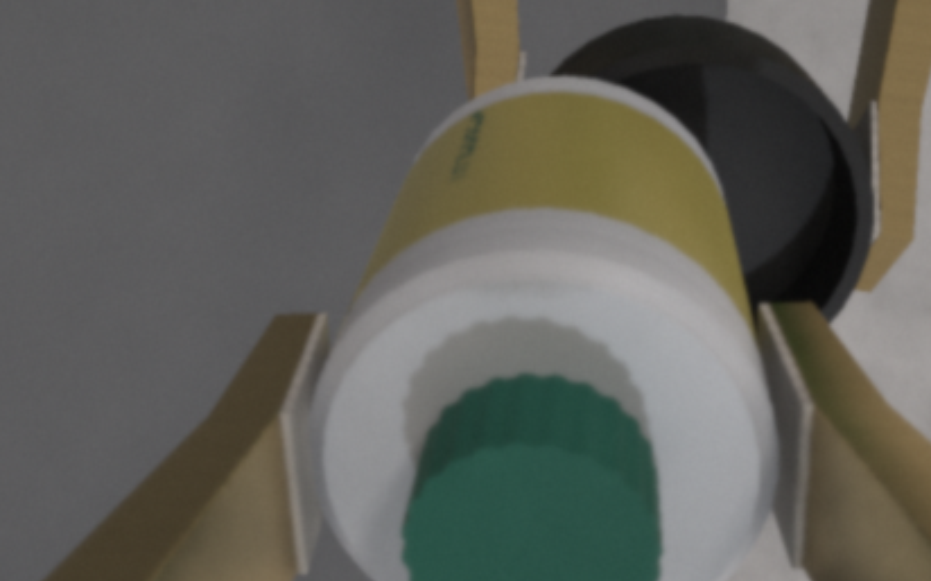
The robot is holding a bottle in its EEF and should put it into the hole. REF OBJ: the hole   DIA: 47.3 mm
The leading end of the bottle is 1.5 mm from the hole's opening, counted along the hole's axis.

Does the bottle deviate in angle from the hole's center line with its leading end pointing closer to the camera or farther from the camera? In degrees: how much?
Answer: closer, 2°
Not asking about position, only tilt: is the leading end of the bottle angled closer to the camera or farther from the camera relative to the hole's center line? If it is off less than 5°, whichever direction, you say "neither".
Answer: neither
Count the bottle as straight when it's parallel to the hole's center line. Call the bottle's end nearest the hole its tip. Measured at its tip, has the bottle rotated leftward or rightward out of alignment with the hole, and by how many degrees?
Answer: Rightward, 3°
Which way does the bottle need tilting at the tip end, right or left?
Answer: Left
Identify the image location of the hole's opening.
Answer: (687, 228)
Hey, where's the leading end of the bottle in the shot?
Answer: (560, 231)
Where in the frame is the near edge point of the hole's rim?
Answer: (665, 66)
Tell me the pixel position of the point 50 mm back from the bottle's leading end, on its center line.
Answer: (543, 417)
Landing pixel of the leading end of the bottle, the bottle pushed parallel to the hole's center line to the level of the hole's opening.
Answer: (560, 227)
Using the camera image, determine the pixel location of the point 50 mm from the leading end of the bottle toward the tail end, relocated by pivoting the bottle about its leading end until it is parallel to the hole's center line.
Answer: (563, 398)
